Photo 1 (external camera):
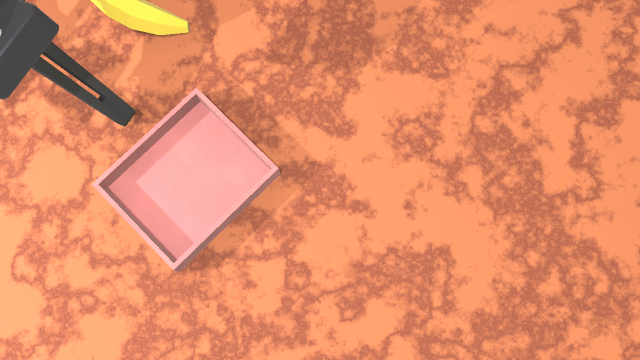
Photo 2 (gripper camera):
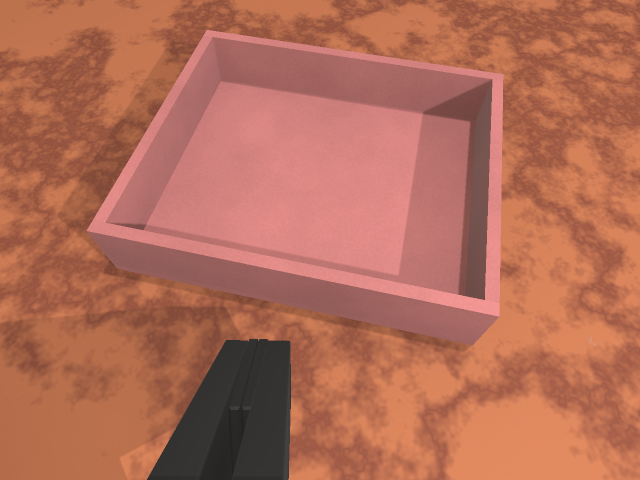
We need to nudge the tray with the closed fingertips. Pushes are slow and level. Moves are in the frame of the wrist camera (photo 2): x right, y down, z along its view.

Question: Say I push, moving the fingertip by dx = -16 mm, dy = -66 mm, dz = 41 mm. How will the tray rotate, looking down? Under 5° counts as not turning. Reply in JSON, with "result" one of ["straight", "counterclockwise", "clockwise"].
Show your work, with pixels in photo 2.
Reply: The push goes from (259, 367) to (229, 152).
In photo 2, it goes mostly up.
The center of mass is at (321, 173). Projected to the push's height, it's at (321, 160).
The push's line passes left of the center of mass.
Pushing up, left of the center of mass, turns it clockwise.
Answer: {"result": "clockwise"}
